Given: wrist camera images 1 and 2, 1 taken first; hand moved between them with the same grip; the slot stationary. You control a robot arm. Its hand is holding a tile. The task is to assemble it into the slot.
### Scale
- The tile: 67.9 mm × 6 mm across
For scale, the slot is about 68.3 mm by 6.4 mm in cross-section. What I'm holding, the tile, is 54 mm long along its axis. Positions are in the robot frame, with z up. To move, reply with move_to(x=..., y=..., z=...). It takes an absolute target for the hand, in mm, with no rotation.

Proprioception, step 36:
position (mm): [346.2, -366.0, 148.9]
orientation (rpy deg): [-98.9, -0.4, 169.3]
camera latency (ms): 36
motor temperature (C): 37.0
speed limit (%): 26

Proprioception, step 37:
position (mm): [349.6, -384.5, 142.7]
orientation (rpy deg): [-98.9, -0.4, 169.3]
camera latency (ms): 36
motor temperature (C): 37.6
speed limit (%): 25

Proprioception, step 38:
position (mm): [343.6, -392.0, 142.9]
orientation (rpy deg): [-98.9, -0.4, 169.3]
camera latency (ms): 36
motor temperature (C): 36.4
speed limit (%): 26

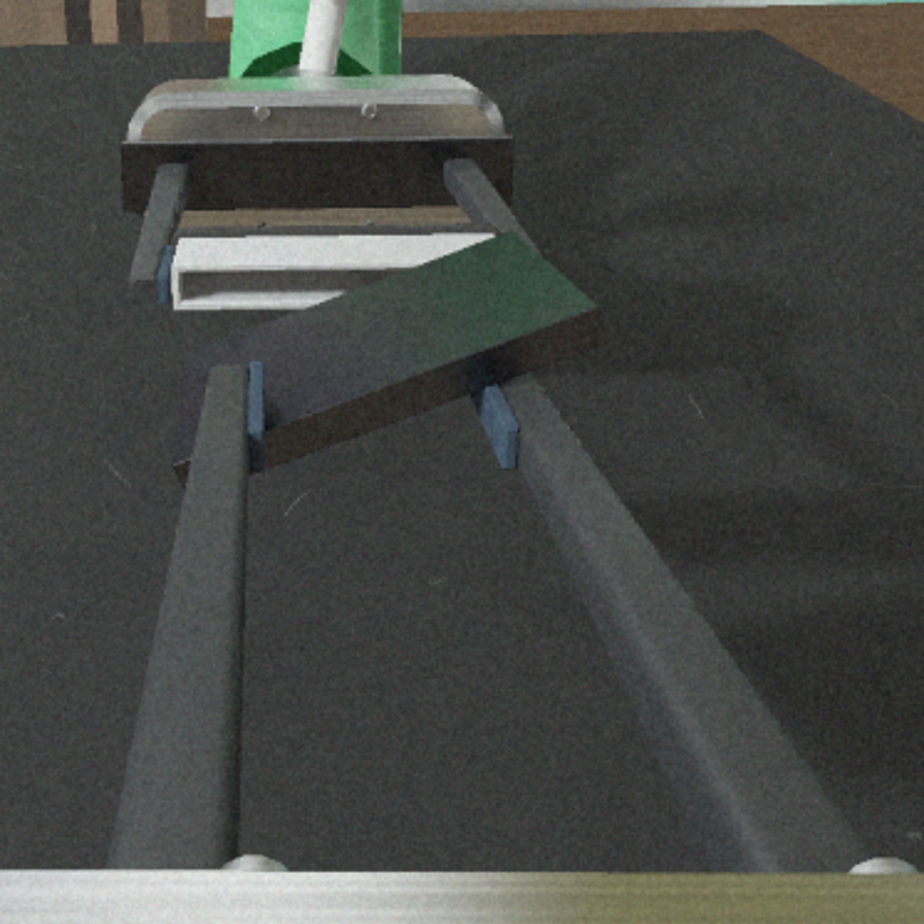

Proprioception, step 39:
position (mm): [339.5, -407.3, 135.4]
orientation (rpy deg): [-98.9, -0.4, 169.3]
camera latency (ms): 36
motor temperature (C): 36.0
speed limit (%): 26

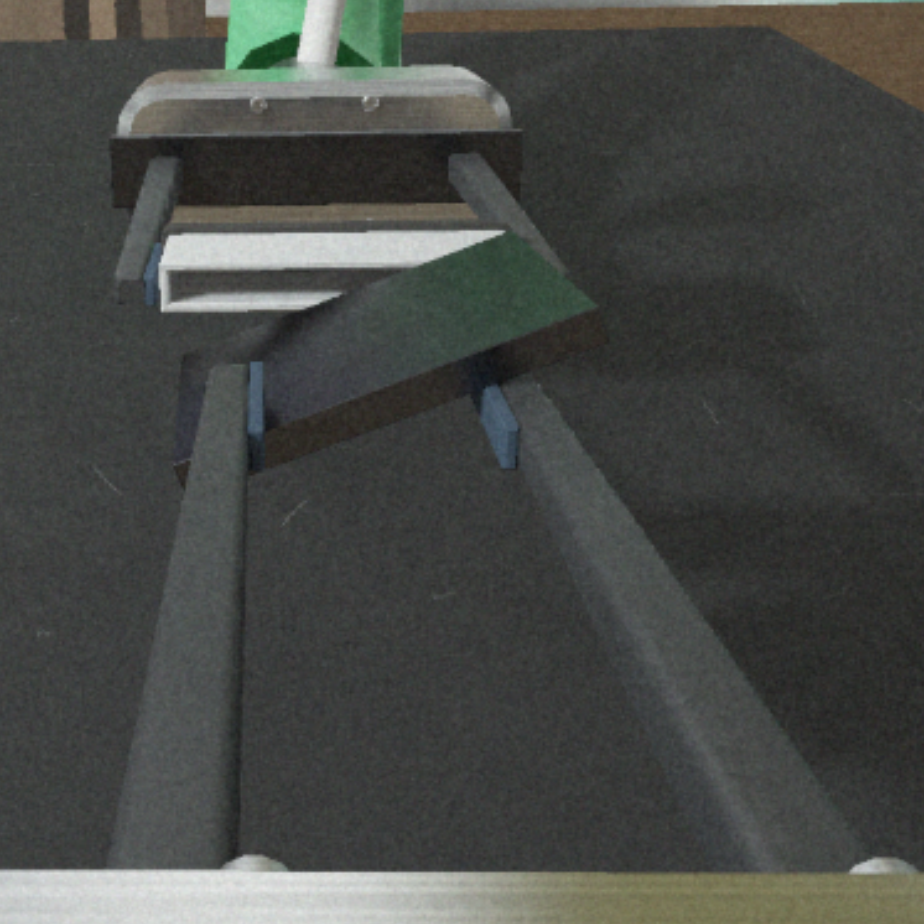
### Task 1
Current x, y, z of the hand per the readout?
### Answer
[339.5, -407.3, 135.4]

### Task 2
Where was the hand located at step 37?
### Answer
[349.6, -384.5, 142.7]

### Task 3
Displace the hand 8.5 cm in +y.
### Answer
move_to(x=339.5, y=-322.3, z=135.4)
